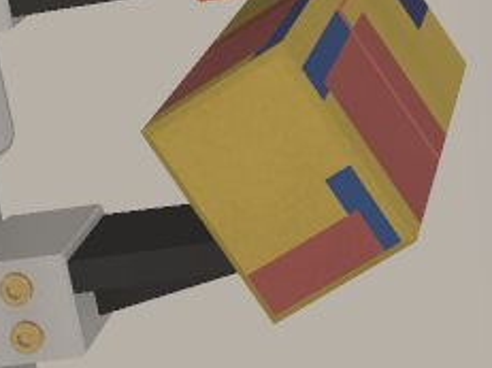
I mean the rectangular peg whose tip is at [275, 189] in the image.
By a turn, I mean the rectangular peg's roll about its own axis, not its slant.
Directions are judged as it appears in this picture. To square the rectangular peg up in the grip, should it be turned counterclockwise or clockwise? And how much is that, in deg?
24° clockwise

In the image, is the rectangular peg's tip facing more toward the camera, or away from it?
Toward

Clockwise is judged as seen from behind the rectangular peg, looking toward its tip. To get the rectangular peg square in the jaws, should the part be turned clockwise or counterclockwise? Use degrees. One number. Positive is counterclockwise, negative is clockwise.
24

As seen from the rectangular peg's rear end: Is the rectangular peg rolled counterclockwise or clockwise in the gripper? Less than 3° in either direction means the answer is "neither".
Clockwise
